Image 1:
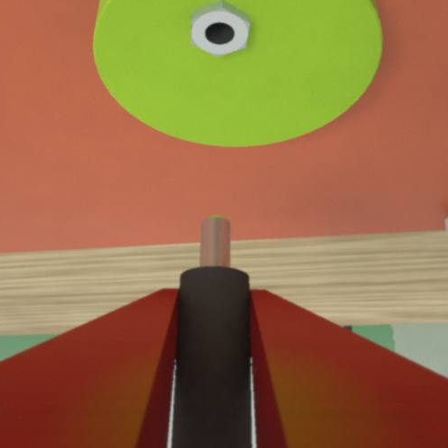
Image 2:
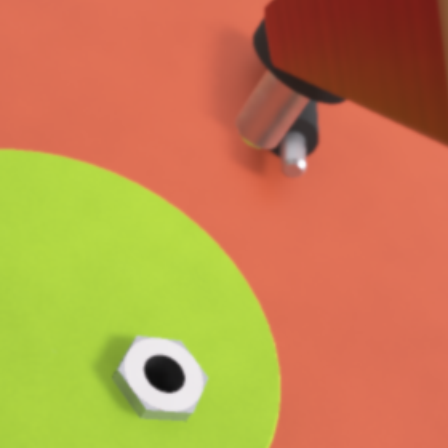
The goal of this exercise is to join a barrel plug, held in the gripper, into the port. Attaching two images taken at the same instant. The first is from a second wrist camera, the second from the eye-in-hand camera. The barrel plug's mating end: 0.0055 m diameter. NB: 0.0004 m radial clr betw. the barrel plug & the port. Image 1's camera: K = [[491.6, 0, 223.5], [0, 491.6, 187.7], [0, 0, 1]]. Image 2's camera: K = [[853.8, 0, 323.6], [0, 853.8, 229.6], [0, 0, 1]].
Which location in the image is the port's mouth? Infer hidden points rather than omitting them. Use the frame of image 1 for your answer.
(219, 33)

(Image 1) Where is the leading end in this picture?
(215, 219)

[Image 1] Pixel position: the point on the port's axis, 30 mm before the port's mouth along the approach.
(217, 159)

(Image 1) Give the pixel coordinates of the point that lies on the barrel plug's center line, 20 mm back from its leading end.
(213, 330)

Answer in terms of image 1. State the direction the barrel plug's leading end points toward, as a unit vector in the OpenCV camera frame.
[0.01, -0.88, 0.47]

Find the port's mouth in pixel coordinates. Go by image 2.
(164, 373)

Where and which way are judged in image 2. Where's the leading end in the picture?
(253, 135)

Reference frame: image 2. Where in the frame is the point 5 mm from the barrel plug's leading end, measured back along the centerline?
(274, 104)

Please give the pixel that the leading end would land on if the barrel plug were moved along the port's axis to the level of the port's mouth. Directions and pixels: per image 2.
(124, 323)

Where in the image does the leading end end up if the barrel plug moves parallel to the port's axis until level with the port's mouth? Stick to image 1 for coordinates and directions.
(218, 64)

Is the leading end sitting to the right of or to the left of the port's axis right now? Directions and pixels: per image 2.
left

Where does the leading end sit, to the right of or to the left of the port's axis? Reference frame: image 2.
left

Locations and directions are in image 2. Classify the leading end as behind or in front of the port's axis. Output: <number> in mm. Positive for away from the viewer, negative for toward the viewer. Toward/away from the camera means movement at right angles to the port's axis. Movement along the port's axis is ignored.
+3.2
